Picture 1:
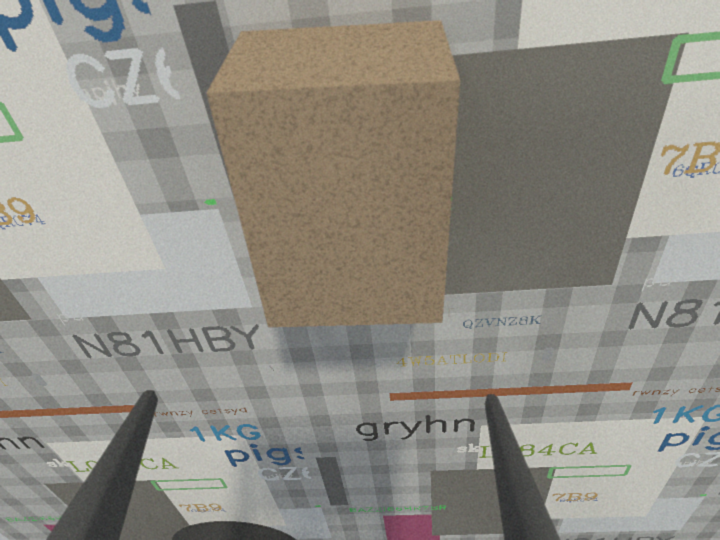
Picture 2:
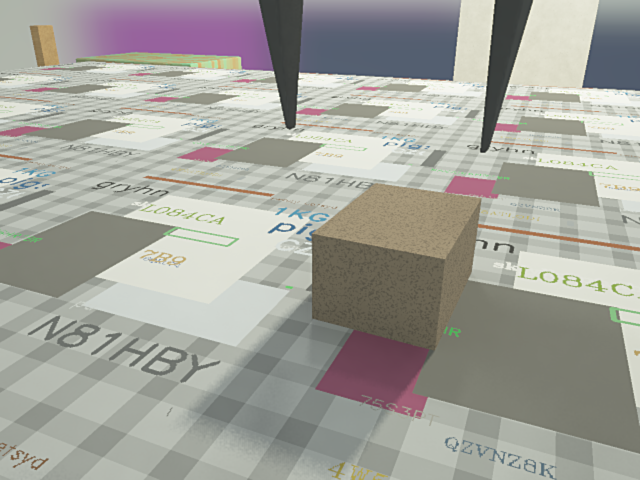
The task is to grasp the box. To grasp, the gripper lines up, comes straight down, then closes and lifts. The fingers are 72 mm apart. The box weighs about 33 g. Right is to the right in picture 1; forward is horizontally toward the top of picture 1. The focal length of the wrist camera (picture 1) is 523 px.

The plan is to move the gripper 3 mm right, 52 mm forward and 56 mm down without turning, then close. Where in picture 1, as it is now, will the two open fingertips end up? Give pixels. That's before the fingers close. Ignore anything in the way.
(183, 60) and (493, 61)

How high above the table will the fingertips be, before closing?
15 mm

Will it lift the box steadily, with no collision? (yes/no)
yes

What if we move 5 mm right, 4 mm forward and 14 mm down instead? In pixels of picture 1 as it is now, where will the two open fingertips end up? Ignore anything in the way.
(191, 333) and (499, 337)

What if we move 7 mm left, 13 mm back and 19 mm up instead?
(112, 509) and (458, 514)

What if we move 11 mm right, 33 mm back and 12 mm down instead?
(241, 426) and (500, 430)

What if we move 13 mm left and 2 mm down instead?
(101, 384) and (425, 388)
